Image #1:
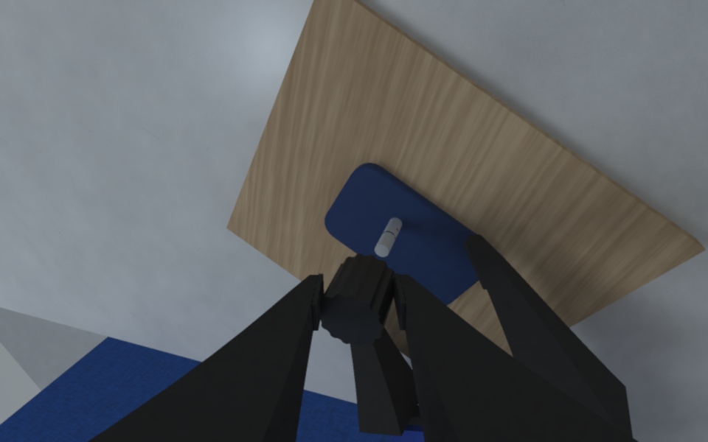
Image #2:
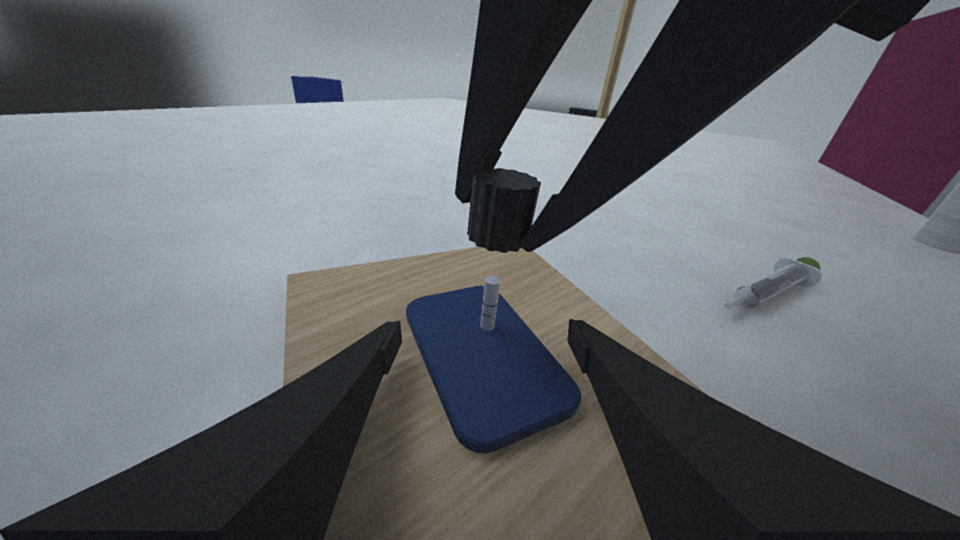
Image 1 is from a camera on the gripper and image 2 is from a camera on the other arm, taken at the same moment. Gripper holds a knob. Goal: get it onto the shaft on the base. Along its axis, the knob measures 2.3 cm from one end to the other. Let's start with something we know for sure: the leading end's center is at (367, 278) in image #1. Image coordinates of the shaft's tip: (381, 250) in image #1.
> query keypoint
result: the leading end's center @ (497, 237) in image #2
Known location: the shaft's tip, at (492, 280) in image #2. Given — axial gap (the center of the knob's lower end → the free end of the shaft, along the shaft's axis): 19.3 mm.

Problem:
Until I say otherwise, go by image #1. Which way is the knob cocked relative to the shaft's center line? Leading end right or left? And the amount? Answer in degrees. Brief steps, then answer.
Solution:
Leading end at (367, 278)
20 mm back along its center line: (351, 315)
If it were straight, that would be at (349, 314)
The difference has a component of 2.5 px right
At about 2.97 px/mm, that's 2.5 / 2.97 = 0.8 mm
Its tail end leans asin(0.8 / 20) = 2° that way, so its leading end points left
Answer: 2 degrees left
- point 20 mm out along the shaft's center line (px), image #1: (367, 279)
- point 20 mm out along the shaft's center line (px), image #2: (497, 235)
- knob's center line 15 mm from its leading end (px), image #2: (503, 199)
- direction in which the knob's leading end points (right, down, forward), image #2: [-0.11, 0.83, 0.54]
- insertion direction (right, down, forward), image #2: [-0.08, 0.85, 0.52]
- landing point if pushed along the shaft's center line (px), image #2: (492, 280)
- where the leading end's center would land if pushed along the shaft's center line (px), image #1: (381, 250)
